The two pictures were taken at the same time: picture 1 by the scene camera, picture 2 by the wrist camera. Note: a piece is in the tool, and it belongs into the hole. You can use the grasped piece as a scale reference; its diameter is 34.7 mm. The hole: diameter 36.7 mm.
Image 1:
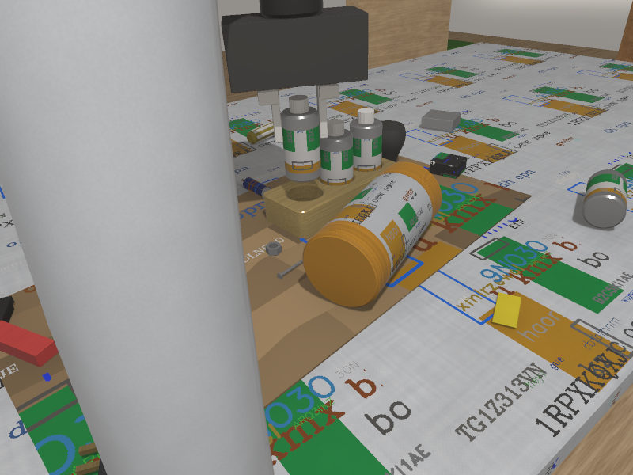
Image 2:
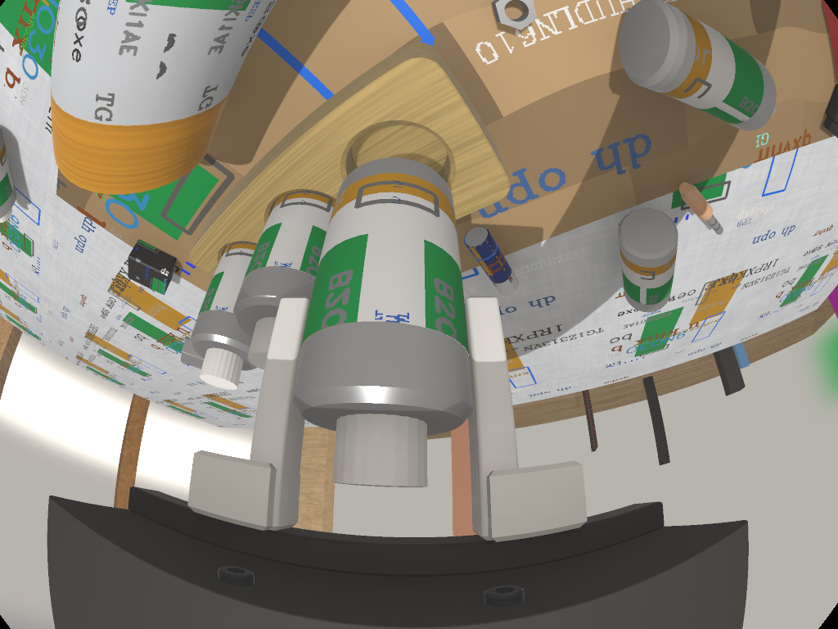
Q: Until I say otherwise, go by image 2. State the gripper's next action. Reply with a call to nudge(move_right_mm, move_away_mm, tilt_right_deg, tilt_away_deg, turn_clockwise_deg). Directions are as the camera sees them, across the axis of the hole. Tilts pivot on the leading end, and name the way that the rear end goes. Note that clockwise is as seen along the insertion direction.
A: nudge(0.0, 0.6, 0, 0, 0)
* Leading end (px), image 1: (303, 175)
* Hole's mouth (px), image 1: (304, 192)
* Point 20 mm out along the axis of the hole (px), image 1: (303, 173)
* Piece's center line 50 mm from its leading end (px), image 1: (300, 125)
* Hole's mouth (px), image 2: (397, 172)
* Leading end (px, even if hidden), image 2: (394, 203)
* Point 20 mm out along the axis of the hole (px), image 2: (394, 207)
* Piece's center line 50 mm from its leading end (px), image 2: (384, 358)
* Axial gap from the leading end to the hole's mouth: 18.5 mm
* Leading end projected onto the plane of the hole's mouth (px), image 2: (397, 170)
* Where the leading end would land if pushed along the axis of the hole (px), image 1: (304, 192)
